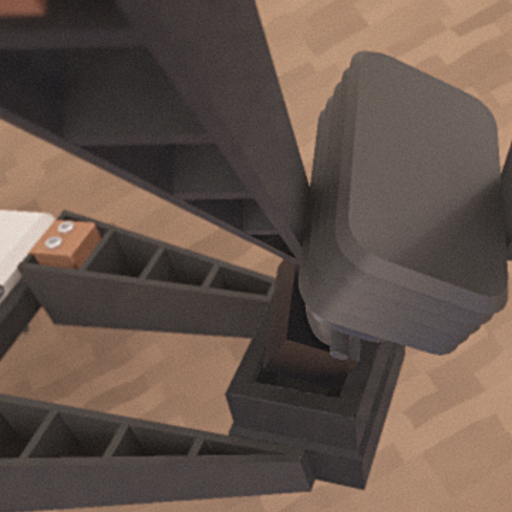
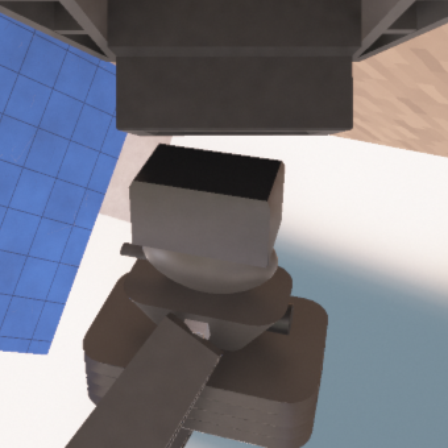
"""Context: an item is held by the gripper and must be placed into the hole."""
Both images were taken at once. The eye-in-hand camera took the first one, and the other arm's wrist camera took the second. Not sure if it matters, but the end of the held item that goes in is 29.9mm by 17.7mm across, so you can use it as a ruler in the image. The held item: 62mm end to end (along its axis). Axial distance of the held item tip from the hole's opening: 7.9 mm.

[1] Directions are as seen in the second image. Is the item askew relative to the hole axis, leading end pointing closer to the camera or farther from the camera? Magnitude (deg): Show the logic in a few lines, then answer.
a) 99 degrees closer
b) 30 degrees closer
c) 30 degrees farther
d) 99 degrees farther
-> If it were straight, the item would be seen about 91° from end-on
It's seen about 121° from end-on
Its back end leans 121 - 91 = 30° farther from the camera, so its leading end points closer to the camera
Answer: b

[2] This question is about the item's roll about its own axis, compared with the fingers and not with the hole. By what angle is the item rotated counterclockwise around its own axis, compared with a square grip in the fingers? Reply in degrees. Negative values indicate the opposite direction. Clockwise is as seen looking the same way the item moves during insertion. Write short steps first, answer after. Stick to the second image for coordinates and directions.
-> Across its leading end, its midline runs from (146, 160) to (275, 179)
Square in the fingers, that would run from (147, 159) to (274, 181)
So it's rolled about 2° clockwise
Answer: -2

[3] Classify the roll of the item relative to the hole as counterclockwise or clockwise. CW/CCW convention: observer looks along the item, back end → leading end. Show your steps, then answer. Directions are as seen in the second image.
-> Across its leading end, its midline runs from (146, 160) to (275, 179)
Matched to the hole, that would run from (142, 169) to (276, 171)
So it's rolled about 14° counterclockwise
Answer: counterclockwise

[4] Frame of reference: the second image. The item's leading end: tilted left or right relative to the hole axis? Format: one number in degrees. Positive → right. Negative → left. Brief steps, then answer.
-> Leading end at (209, 170)
30 mm back along its center line: (208, 280)
If it were straight, that would be at (209, 312)
The difference has a component of 2.0 px left
At about 4.49 px/mm, that's 2.0 / 4.49 = 0.4 mm
Its back end leans asin(0.4 / 30) = 1° that way, so its leading end points right
Answer: +1

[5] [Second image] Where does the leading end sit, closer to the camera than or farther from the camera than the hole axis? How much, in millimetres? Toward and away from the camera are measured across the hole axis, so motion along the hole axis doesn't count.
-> closer, 1.5 mm

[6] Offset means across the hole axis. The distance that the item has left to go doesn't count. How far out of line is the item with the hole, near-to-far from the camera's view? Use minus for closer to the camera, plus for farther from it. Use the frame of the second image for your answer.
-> -1.5 mm
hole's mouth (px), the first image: (316, 336)
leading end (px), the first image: (301, 329)
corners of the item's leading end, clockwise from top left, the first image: (276, 273), (336, 293), (328, 388), (262, 369)
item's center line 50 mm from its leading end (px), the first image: (399, 207)
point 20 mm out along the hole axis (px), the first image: (309, 281)
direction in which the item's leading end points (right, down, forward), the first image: [-0.46, 0.47, 0.76]
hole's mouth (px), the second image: (233, 133)
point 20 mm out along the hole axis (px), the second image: (233, 226)
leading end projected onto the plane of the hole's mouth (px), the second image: (209, 133)
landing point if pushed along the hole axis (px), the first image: (305, 350)

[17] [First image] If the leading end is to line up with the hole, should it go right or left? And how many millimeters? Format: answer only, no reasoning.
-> right, 3.5 mm
